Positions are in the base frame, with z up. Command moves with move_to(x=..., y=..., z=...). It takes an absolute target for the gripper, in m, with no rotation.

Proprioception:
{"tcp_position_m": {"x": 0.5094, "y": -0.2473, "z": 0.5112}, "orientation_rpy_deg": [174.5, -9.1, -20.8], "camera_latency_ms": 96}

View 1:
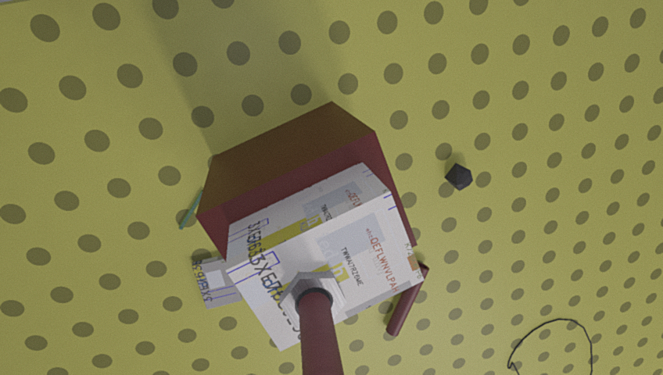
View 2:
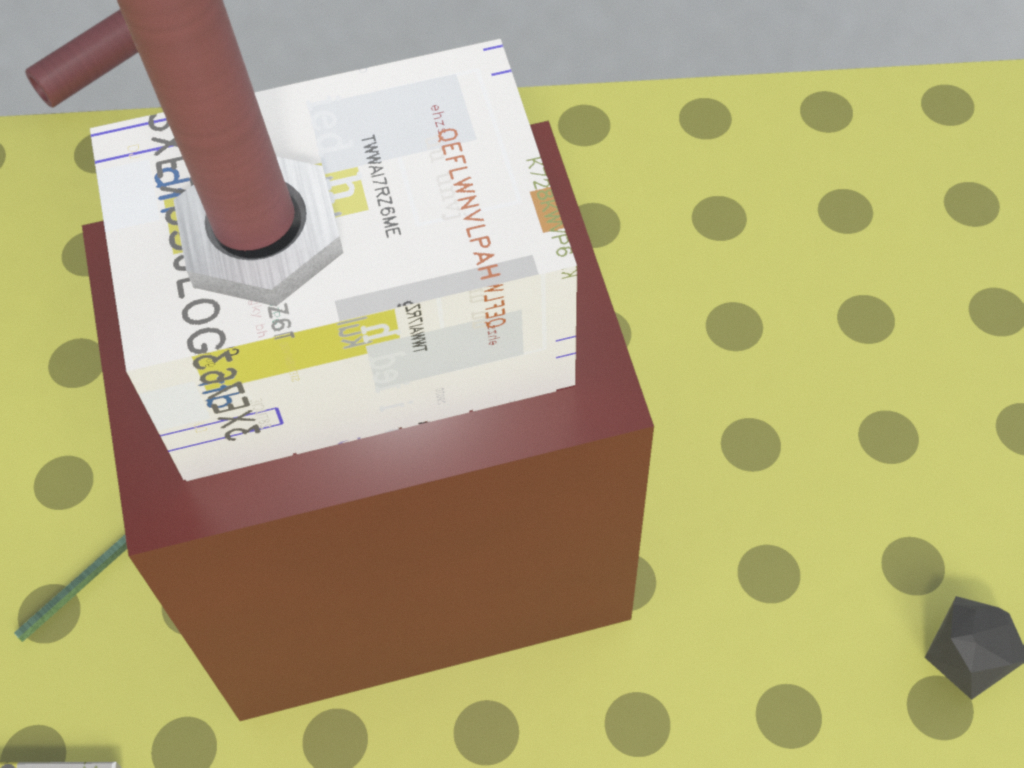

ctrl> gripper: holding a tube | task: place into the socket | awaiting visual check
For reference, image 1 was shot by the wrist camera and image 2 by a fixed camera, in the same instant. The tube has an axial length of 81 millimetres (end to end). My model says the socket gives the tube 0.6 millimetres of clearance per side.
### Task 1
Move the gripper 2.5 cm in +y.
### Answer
move_to(x=0.5094, y=-0.2223, z=0.5112)
